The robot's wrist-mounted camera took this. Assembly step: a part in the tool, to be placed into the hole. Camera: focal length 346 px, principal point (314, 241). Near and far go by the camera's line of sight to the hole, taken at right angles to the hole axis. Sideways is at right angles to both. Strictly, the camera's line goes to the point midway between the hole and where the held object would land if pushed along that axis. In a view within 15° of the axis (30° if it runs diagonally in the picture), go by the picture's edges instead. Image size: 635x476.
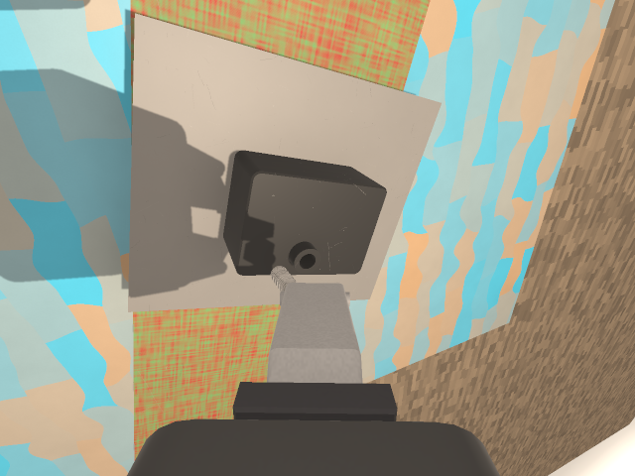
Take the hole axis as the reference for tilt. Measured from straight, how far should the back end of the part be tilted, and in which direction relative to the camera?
10°, away from the camera
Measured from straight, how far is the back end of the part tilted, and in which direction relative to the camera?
10°, toward the camera
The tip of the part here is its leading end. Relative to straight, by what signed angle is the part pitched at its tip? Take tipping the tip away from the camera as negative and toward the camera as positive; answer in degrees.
-10°
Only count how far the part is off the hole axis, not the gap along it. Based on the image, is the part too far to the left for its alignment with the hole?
Yes
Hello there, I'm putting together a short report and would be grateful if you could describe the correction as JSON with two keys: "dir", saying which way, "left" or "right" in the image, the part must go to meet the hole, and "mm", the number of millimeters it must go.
{"dir": "right", "mm": 18.5}
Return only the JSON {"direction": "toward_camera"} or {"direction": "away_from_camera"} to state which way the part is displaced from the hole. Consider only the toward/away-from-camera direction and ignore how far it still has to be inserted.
{"direction": "toward_camera"}
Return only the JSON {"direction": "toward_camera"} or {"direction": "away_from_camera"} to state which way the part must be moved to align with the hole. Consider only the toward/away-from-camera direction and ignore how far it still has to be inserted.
{"direction": "away_from_camera"}
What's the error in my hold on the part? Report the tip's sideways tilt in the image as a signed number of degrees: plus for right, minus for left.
-5°
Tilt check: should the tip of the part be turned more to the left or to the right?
right
